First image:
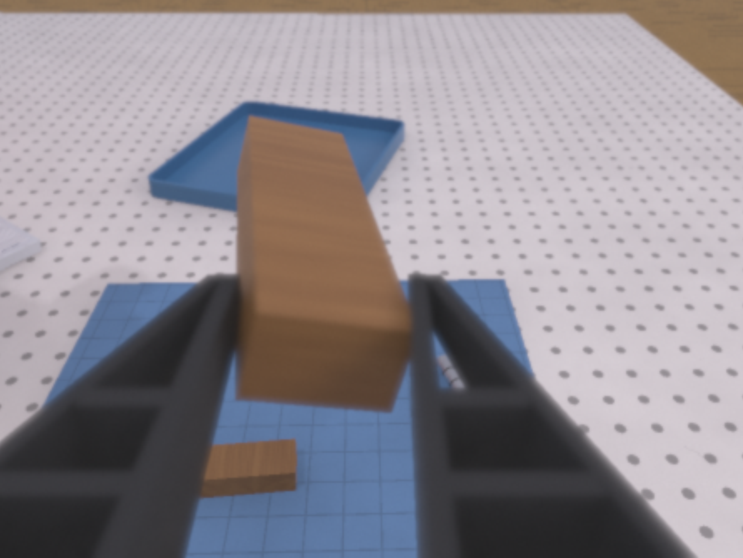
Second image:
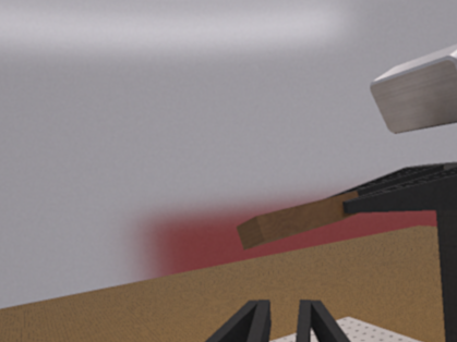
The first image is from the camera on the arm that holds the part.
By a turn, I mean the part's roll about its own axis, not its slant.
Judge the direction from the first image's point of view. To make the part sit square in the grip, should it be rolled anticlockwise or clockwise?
Anticlockwise

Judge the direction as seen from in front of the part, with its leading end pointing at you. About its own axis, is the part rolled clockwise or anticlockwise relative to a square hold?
Anticlockwise

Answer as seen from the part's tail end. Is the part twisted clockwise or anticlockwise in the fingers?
Clockwise
